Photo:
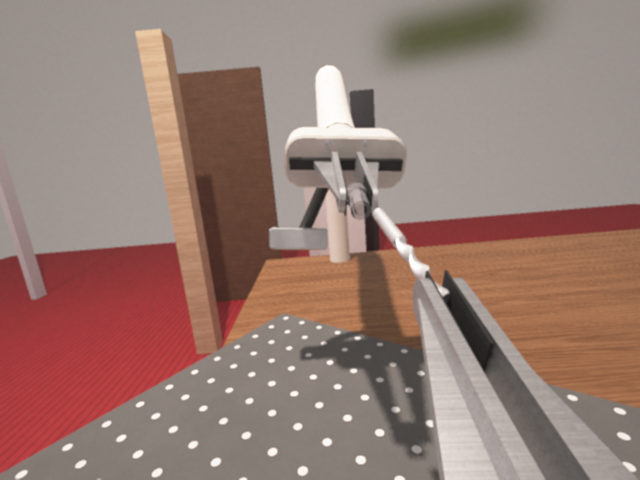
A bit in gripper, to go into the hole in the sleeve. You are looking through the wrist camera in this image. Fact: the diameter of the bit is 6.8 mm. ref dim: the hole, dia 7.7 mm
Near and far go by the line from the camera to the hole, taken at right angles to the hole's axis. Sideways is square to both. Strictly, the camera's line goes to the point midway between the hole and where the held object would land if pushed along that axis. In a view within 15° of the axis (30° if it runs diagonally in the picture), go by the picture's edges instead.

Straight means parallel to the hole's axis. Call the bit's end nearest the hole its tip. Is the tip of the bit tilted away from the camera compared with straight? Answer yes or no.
no
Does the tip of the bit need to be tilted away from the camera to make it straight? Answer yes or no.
yes
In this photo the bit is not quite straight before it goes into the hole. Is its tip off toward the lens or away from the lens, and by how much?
Toward the lens, 3°
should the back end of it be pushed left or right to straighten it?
left
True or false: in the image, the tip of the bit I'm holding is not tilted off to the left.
False
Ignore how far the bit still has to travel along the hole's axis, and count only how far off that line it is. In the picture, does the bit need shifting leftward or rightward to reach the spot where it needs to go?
It needs shifting leftward.
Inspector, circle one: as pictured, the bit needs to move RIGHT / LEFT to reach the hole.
Left
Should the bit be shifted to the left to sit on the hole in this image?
Yes
